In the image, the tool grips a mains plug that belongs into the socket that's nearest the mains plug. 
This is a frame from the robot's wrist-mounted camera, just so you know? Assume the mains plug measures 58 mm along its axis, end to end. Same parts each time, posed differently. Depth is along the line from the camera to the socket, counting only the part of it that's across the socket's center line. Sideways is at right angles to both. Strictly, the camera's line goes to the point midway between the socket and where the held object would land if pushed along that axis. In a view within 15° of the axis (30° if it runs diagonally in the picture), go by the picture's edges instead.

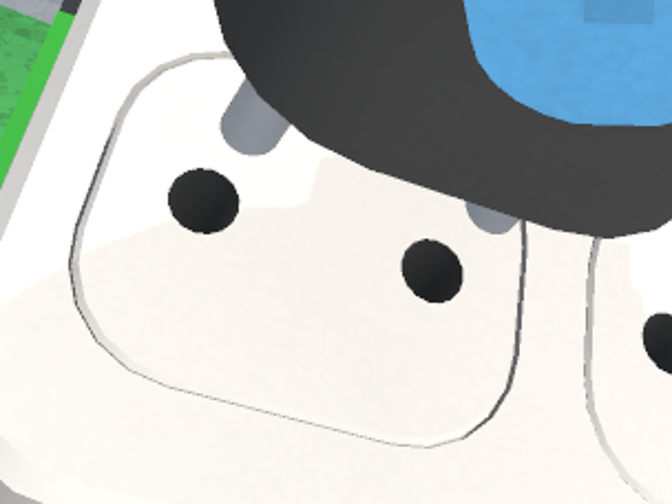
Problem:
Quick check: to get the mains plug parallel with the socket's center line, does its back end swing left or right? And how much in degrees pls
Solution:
0°

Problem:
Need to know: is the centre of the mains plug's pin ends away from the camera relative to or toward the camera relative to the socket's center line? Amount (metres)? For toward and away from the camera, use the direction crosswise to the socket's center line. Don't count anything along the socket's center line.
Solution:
0.0000 m

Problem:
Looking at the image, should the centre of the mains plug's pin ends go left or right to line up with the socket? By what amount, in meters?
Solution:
0.0000 m

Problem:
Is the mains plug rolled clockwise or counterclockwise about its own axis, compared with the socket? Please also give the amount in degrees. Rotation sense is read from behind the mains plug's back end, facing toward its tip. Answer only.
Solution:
0°
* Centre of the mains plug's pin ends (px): [372, 172]
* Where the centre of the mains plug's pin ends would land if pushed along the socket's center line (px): [321, 236]
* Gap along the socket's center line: 0.0102 m

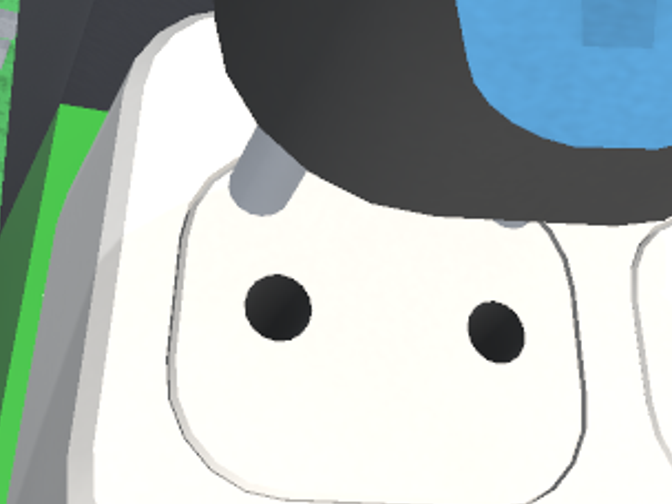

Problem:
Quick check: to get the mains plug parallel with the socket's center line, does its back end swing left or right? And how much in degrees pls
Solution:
Right, 3°

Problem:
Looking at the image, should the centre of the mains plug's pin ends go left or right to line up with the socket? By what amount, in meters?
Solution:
Right, 0.0064 m

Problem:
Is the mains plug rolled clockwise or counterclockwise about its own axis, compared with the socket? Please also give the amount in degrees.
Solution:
Counterclockwise, 5°
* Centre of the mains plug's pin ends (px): [387, 199]
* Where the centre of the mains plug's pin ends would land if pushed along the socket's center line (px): [310, 292]
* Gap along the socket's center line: 0.0156 m

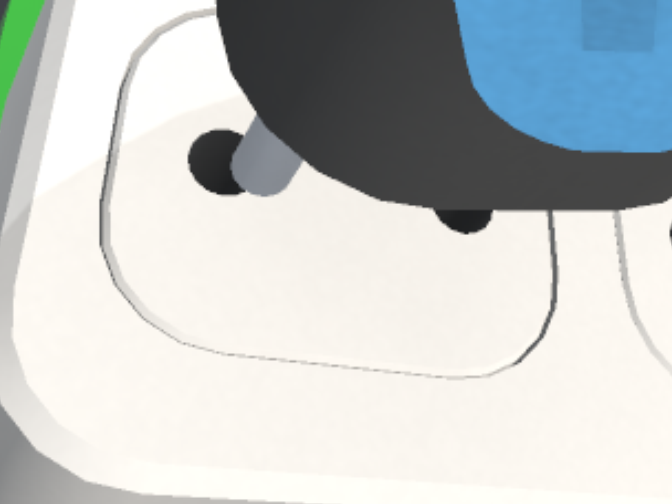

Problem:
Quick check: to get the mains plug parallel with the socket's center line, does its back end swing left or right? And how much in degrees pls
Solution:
Right, 1°

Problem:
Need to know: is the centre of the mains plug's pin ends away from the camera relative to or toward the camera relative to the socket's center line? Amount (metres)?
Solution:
Toward, 0.0007 m

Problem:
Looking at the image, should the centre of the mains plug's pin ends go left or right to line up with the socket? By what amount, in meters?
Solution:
Left, 0.0019 m

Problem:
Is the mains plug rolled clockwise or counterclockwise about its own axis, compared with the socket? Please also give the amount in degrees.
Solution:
Counterclockwise, 9°
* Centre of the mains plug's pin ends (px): [387, 174]
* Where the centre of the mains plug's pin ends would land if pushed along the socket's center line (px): [363, 204]
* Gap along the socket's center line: 0.0047 m

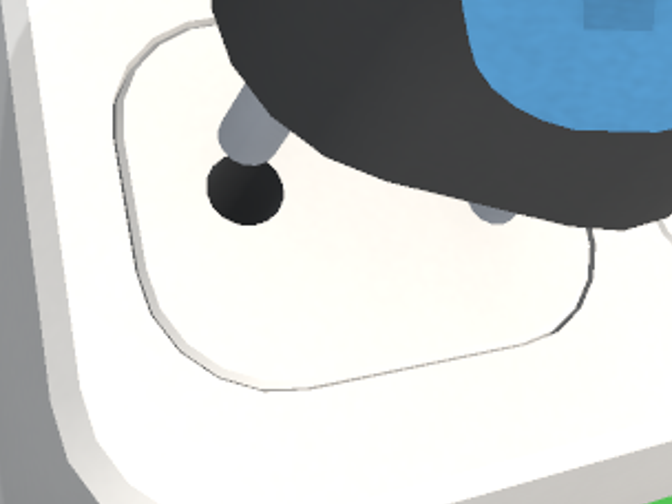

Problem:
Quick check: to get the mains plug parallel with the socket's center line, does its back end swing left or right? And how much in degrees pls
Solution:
0°

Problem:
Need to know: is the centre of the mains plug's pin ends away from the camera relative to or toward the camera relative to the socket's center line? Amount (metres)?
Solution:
Away, 0.0002 m

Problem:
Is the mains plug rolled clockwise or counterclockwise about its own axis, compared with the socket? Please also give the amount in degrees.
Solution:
Clockwise, 21°
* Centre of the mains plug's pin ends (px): [372, 172]
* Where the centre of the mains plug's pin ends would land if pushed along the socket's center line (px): [371, 173]
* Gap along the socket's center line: 0.0001 m

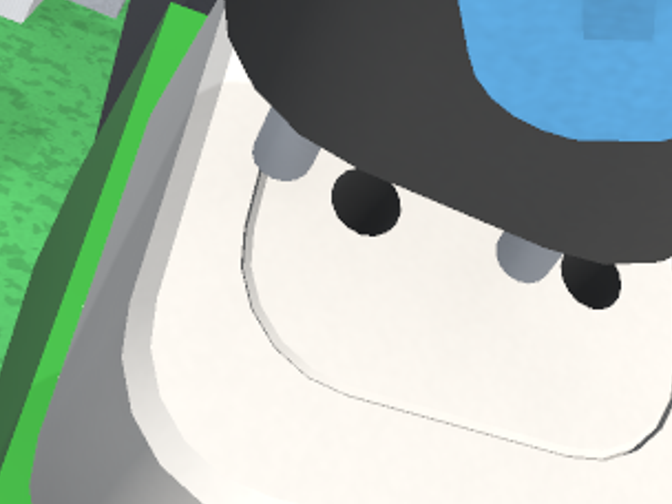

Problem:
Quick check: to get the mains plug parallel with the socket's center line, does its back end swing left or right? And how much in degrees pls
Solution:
Right, 6°

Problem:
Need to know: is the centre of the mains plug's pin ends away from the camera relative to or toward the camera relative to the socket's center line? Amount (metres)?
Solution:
Toward, 0.0042 m

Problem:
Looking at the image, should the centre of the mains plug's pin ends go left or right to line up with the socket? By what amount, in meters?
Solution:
Right, 0.0058 m

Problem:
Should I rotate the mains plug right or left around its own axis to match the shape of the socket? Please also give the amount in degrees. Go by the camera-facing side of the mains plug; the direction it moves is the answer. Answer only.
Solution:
Right, 9°
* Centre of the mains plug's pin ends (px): [402, 209]
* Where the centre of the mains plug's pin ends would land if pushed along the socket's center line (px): [395, 218]
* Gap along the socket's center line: 0.0013 m

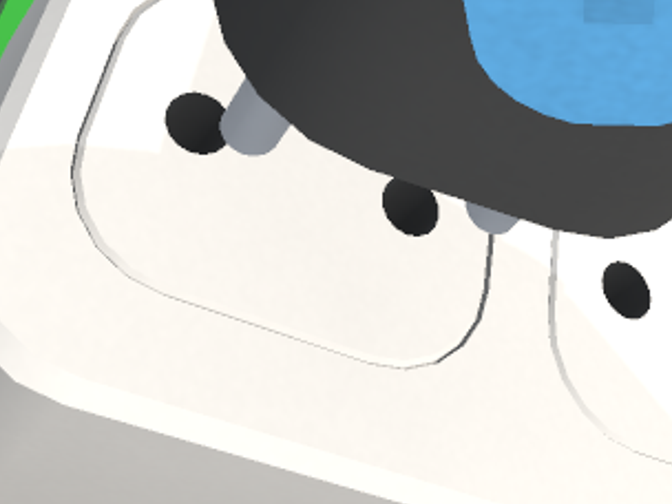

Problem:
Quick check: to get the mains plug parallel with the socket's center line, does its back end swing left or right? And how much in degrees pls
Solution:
Right, 5°

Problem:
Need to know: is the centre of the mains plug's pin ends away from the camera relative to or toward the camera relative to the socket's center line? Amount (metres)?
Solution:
Toward, 0.0046 m

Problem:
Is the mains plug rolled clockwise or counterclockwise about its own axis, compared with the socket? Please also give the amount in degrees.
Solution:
0°
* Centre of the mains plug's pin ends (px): [372, 172]
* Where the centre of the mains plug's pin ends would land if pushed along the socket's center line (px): [307, 235]
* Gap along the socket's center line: 0.0106 m

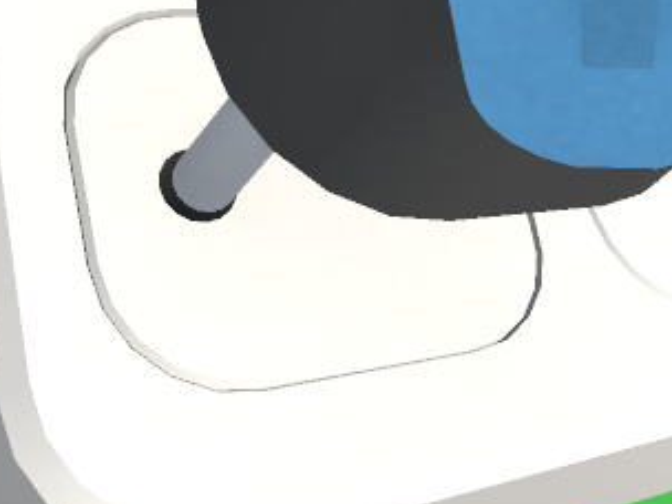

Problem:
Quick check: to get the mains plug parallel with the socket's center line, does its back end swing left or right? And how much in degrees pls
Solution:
0°

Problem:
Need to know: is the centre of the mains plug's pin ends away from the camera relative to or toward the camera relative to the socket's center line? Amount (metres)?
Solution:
Toward, 0.0004 m

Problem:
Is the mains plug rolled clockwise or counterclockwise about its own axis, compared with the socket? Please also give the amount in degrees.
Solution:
0°
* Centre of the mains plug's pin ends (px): [326, 177]
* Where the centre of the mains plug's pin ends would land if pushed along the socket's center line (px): [322, 182]
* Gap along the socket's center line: 0.0007 m

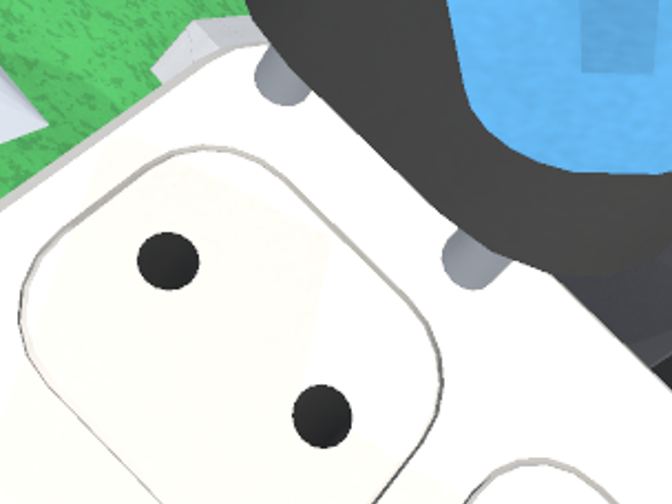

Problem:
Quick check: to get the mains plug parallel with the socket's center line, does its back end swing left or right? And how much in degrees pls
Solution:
0°

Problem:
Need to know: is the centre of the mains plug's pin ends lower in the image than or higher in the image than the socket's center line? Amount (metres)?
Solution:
Higher, 0.0001 m

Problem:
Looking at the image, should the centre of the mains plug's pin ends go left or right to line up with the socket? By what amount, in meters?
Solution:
Right, 0.0001 m

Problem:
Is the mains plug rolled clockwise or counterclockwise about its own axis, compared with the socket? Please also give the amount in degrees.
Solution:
0°
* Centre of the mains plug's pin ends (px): [372, 173]
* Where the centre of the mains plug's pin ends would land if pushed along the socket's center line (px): [243, 336]
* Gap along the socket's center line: 0.0290 m
